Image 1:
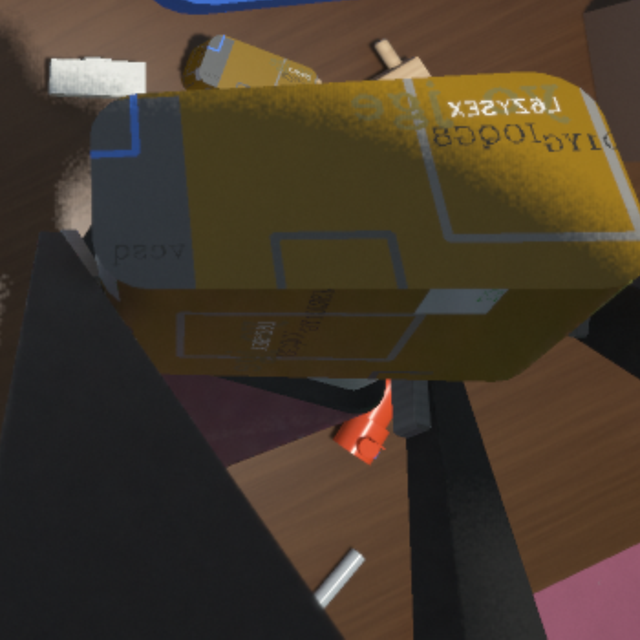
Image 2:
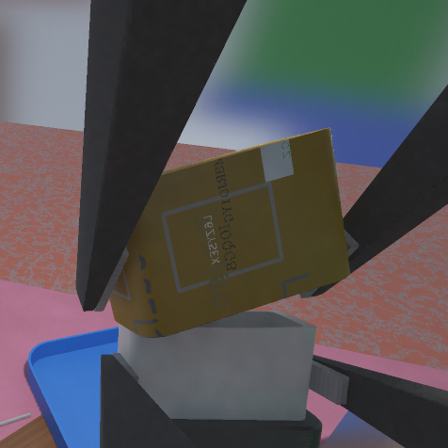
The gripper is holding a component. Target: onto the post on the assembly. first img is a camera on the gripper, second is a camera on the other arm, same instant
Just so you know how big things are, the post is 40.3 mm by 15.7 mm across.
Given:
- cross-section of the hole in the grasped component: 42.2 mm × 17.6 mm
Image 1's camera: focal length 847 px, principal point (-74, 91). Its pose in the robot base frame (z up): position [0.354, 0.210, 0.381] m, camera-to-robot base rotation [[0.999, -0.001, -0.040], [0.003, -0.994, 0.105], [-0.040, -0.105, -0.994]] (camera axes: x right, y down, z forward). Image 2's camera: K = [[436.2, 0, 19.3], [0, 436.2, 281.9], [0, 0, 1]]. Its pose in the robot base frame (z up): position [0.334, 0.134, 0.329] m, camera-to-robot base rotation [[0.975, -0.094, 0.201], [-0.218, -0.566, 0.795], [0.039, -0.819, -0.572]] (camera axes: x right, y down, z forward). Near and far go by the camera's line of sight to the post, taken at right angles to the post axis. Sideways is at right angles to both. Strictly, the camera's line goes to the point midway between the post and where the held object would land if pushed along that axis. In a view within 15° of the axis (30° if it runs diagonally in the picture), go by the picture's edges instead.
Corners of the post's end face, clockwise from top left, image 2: (117, 309), (280, 310), (321, 328), (131, 327)
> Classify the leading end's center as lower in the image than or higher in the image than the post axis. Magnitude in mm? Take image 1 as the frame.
5.8 mm lower
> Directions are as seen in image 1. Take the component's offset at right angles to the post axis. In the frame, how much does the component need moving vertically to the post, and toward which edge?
5.8 mm, toward the top edge
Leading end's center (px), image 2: (225, 297)
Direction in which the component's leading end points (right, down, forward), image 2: [0.26, 0.95, 0.18]
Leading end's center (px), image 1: (302, 288)
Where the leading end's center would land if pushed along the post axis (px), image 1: (282, 303)
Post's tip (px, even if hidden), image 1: (284, 259)
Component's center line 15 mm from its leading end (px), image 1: (318, 239)
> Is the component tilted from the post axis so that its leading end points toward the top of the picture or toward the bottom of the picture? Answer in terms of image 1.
Down
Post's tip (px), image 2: (211, 318)
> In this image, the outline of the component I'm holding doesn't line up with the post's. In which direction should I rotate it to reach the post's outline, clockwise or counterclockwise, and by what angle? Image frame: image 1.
Clockwise, 11°.
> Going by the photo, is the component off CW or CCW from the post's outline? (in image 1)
It's off 11° CCW.
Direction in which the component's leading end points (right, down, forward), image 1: [0.24, 0.54, 0.81]
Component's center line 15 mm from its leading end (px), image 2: (212, 230)
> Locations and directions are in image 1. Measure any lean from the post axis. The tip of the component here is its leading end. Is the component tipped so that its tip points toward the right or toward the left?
Its tip points toward the right.
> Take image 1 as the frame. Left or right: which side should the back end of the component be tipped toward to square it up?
Right
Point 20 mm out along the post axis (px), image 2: (218, 231)
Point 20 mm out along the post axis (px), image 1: (352, 199)
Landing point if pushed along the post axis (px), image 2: (222, 325)
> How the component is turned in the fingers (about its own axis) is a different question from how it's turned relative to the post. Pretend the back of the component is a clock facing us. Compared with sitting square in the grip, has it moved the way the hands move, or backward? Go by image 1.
It has moved the way the hands move, 5°.
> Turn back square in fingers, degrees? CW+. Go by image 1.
-5°
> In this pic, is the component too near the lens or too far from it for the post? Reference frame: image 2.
Too near
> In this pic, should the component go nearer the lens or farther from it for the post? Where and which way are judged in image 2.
Farther
